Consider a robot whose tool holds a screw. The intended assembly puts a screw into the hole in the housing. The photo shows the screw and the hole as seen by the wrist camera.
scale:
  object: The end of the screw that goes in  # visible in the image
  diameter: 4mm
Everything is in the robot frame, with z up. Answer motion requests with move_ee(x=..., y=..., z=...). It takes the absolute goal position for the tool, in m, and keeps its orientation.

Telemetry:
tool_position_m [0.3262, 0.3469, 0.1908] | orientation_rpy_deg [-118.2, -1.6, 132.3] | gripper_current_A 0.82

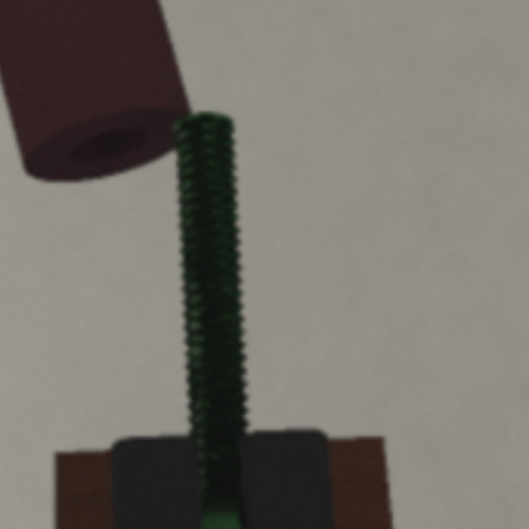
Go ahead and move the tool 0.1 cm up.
move_ee(x=0.3262, y=0.3469, z=0.1918)
